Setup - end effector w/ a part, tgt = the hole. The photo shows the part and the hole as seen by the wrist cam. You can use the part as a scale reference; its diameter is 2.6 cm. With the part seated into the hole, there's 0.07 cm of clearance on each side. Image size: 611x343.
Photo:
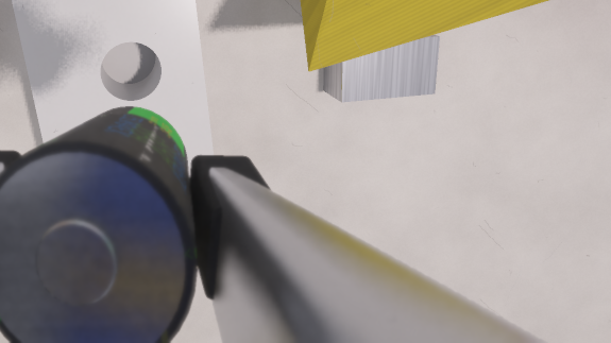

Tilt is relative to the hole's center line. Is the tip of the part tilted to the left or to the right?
The tip is tilted to the right.

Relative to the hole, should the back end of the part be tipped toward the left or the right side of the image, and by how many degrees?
Toward the right side, 7 degrees

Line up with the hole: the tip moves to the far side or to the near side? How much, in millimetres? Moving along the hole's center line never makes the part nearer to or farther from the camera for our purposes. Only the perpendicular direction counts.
6 mm to the far side

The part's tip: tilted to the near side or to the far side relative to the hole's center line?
far side

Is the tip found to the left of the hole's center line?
yes

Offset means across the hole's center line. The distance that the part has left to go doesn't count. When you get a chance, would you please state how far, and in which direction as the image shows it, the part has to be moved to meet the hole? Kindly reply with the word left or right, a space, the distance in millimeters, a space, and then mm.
right 4 mm

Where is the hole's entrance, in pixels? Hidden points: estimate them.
[130, 71]

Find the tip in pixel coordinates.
[130, 163]

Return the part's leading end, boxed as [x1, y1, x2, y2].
[74, 106, 187, 220]

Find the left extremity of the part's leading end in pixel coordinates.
[75, 168]

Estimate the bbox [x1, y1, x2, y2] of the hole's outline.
[100, 42, 161, 100]

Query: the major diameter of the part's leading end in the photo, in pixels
116

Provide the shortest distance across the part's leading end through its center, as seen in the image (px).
111

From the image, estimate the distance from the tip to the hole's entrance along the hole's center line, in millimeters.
93

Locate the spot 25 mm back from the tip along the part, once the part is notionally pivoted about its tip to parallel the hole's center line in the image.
[136, 234]

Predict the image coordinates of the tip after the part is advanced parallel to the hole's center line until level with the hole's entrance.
[120, 61]

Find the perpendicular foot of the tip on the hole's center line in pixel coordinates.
[149, 182]
